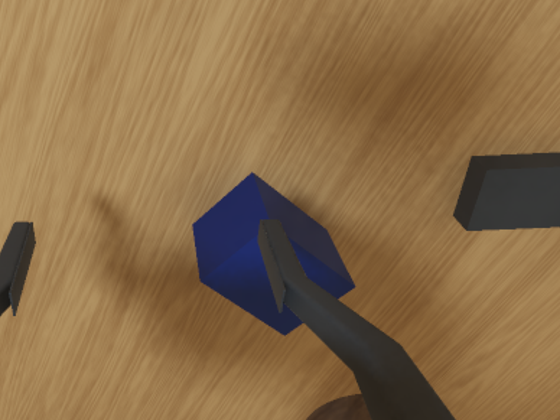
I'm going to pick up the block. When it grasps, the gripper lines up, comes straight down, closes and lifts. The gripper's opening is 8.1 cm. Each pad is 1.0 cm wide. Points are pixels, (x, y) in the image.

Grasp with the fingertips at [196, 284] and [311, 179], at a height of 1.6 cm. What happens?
It's held firmly, and lifts cleanly.
